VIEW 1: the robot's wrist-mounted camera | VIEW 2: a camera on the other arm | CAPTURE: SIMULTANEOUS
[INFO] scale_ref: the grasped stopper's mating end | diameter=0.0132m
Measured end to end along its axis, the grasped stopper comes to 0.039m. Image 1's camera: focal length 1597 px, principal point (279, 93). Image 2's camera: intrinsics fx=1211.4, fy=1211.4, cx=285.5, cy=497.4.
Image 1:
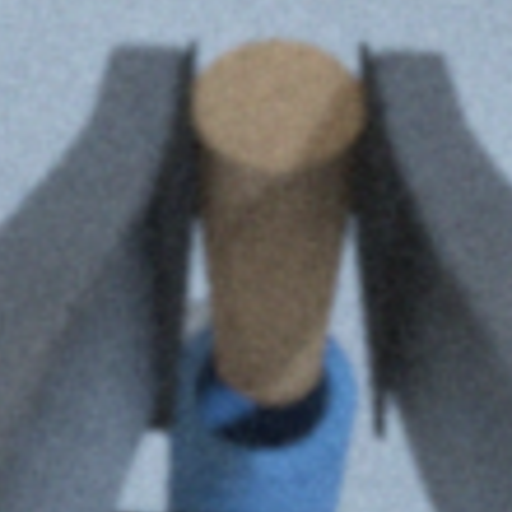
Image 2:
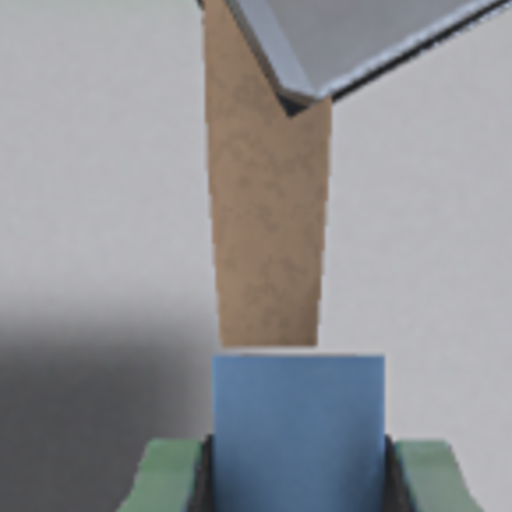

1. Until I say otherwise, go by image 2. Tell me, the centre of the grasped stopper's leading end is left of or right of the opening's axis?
left
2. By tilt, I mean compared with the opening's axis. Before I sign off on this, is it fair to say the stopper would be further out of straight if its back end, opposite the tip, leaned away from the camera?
No
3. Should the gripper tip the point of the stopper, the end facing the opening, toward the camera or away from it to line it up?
Toward the camera
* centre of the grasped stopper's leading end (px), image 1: (269, 356)
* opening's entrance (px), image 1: (263, 389)
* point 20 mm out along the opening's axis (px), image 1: (274, 275)
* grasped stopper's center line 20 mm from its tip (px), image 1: (273, 238)
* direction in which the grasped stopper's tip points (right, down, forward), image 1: [-0.02, 0.65, 0.76]
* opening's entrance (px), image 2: (298, 355)
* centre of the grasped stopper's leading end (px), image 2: (268, 346)
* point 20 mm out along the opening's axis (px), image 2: (299, 167)
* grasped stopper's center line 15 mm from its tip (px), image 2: (268, 205)
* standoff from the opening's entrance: 1.0 mm
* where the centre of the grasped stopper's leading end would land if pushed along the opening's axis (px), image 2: (268, 355)
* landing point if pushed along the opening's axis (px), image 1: (269, 361)
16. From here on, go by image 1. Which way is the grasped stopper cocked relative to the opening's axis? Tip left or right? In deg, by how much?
2° right
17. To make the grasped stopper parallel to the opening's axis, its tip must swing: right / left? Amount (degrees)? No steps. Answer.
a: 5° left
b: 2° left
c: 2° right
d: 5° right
b
